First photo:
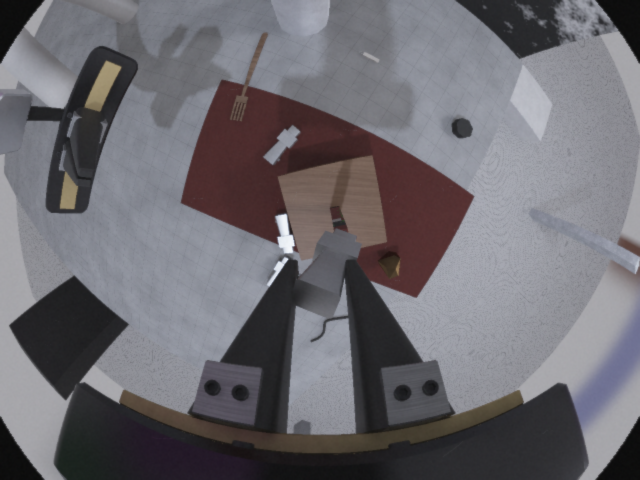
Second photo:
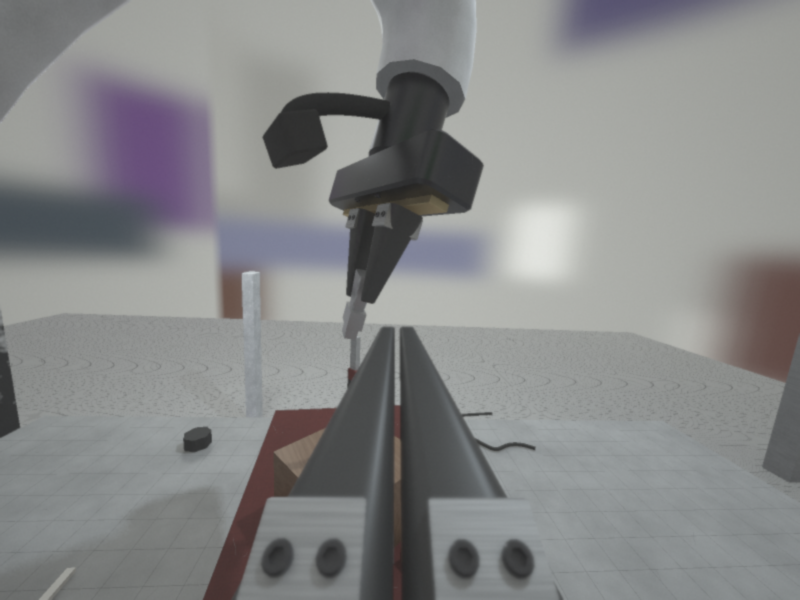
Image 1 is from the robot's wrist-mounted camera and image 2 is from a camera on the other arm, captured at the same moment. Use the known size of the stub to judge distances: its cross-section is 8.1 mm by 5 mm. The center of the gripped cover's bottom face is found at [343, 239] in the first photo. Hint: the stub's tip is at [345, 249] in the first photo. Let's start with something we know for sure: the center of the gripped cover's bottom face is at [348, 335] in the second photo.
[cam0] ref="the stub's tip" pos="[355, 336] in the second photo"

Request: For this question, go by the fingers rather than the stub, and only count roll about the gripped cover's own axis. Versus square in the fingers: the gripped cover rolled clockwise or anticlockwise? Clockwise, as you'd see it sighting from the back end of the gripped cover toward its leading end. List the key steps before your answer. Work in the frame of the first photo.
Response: Across its leading end, its midline runs from [333, 235] to [354, 243]
Square in the fingers, that would run from [332, 238] to [355, 241]
So it's rolled about 14° clockwise
So: Clockwise
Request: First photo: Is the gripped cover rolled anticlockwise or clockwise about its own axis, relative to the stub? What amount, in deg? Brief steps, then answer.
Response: Across its leading end, its midline runs from [333, 235] to [354, 243]
Matched to the stub, that would run from [332, 240] to [355, 238]
So it's rolled about 28° clockwise
So: 28° clockwise
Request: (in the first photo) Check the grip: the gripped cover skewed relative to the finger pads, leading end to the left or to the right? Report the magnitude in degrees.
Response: 17° right
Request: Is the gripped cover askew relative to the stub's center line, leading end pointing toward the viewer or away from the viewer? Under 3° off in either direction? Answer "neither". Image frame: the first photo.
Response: neither
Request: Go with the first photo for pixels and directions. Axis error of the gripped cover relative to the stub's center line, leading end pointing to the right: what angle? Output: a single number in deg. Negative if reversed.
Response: 18
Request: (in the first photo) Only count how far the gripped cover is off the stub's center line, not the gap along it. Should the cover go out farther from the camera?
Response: Yes
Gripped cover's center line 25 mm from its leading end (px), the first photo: [334, 259]
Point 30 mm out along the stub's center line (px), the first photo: [351, 271]
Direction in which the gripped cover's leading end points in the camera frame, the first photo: [0.29, -0.42, 0.86]
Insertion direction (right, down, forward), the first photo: [0.01, -0.34, 0.94]
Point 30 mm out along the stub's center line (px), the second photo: [356, 304]
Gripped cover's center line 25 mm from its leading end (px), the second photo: [355, 310]
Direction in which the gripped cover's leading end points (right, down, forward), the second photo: [-0.29, 0.90, 0.33]
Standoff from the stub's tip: 2.7 mm
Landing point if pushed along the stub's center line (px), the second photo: [348, 337]
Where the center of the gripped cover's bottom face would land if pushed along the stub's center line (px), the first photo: [343, 238]
